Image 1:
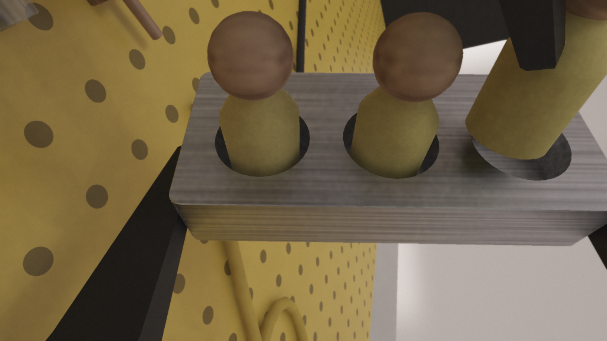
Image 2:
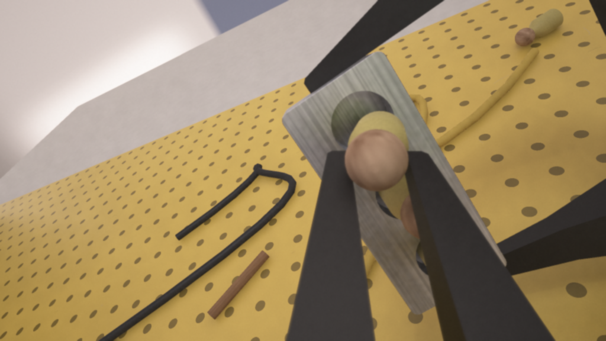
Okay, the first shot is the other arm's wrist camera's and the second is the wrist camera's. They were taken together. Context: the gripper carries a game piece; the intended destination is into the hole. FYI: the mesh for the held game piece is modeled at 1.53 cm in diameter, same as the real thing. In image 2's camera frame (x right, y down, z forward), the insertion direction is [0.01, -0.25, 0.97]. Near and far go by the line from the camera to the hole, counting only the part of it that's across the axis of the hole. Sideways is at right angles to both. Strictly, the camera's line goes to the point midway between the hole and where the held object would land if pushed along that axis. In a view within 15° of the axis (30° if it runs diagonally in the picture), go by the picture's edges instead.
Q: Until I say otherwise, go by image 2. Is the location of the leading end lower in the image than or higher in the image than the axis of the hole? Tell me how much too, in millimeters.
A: lower, 3.5 mm

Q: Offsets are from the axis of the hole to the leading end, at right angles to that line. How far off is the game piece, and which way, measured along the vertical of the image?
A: 3.5 mm toward the bottom

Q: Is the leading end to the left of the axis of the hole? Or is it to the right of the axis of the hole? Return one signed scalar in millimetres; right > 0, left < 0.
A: 4.5

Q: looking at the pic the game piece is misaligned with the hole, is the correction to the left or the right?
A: to the left

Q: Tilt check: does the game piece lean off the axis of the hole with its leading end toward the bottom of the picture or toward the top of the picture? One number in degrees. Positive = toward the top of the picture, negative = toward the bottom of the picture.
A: 1

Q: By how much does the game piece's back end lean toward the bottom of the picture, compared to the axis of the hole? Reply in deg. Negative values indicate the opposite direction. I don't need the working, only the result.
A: 1

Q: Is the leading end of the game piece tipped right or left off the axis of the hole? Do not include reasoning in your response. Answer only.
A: right

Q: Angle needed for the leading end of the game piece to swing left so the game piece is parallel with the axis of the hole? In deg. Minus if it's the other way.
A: 13
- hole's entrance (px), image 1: [519, 140]
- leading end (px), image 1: [504, 134]
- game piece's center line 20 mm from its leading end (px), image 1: [568, 33]
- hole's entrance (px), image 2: [362, 123]
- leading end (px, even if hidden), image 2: [379, 136]
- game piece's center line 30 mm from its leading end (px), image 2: [375, 160]
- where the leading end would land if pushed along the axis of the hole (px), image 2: [376, 134]
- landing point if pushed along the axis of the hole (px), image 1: [495, 146]
